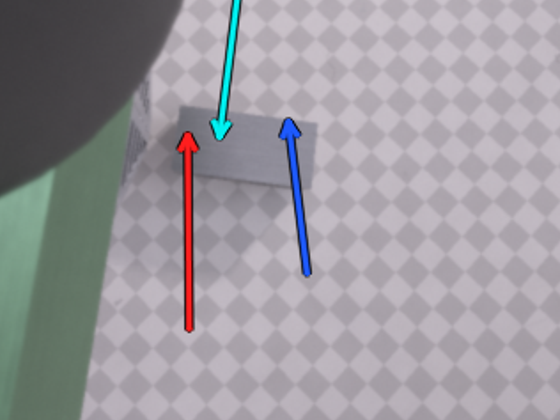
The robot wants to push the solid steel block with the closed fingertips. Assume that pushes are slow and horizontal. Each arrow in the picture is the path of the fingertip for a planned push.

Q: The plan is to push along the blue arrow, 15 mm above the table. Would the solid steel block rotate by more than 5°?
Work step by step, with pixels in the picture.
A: The push goes from (307, 273) to (288, 121).
In the picture, it goes mostly up.
The center of mass is at (242, 149).
The push's line passes right of the center of mass.
Pushing up, right of the center of mass, turns it counterclockwise.
Answer: Yes.
